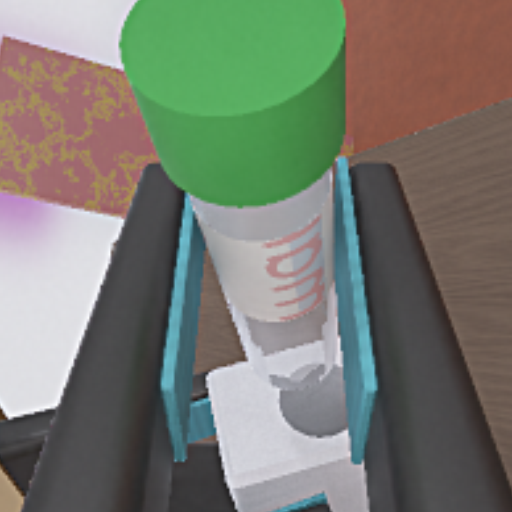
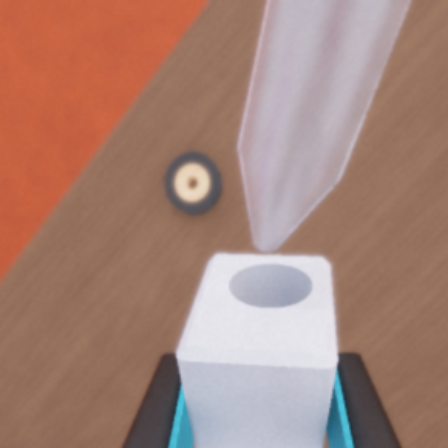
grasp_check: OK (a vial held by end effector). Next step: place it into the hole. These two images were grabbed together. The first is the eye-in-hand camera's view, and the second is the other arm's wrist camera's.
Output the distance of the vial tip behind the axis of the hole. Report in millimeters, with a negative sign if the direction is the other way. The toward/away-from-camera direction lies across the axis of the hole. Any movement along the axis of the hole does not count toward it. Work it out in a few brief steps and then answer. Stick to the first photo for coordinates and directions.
The first photo: tip at [296, 371], hole at [320, 398]
The second photo: tip at [264, 245], hole at [270, 284]
Let g be the gap along the axis, d the offset away from the first photo's camera, and s the offset to the right in the first photo
s ≈ -3.9 mm
In the first photo it looks 5.8 mm out along the axis: 0.52 g + 0.85 d + 0.02 s = 5.8
In the second photo it looks 7.0 mm out along the axis: 0.85 g + 0.09 d + 0.51 s = 7.0
Solving: g = 10.5 mm, d = 0.5 mm
=> 0.5
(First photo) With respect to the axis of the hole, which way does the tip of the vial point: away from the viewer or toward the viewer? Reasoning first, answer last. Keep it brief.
If it were straight, the vial would be seen about 34° from end-on
It's seen about 19° from end-on
Its tail end leans 34 - 19 = 15° toward the viewer, so its tip points away from the viewer
=> Away
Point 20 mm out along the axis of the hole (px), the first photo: [311, 342]
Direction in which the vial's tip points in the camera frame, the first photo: [0.13, 0.55, 0.82]
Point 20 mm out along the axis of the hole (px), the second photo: [272, 185]
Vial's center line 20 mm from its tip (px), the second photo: [299, 129]
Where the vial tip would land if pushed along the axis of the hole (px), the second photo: [264, 293]
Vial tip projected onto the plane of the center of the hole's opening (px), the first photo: [302, 399]
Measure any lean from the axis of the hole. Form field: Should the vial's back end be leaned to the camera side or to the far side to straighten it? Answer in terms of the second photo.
The back end should be leaned 3° to the far side.
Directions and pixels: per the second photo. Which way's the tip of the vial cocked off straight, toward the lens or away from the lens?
Away
